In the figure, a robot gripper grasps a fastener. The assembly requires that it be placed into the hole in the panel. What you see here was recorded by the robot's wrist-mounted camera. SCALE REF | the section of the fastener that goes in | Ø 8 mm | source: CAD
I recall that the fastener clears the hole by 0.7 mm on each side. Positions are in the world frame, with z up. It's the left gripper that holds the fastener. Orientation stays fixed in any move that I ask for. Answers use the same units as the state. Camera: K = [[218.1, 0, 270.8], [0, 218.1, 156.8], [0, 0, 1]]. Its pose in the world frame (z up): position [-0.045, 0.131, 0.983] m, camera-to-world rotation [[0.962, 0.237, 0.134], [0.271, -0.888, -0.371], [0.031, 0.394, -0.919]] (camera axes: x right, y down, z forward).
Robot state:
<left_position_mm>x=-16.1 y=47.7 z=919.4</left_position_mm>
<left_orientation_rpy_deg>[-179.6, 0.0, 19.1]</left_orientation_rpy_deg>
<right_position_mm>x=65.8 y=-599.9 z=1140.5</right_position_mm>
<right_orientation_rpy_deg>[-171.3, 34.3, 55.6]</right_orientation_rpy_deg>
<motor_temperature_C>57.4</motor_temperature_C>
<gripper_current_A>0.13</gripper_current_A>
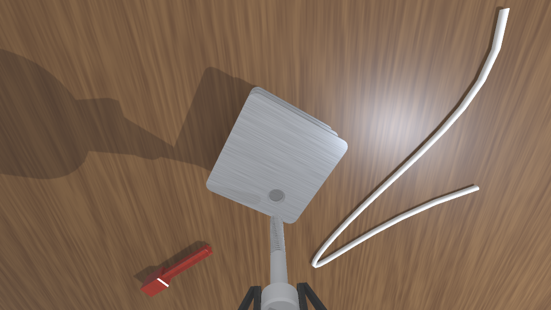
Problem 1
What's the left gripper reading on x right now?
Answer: -16.1 mm
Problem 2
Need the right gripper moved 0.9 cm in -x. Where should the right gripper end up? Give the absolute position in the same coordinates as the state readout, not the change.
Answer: x=56.8 y=-599.9 z=1140.5
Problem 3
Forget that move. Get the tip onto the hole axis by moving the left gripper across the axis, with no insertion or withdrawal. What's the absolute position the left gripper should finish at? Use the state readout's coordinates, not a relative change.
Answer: x=-17.0 y=53.3 z=919.4
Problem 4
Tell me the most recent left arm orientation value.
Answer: [-179.6, 0.0, 19.1]
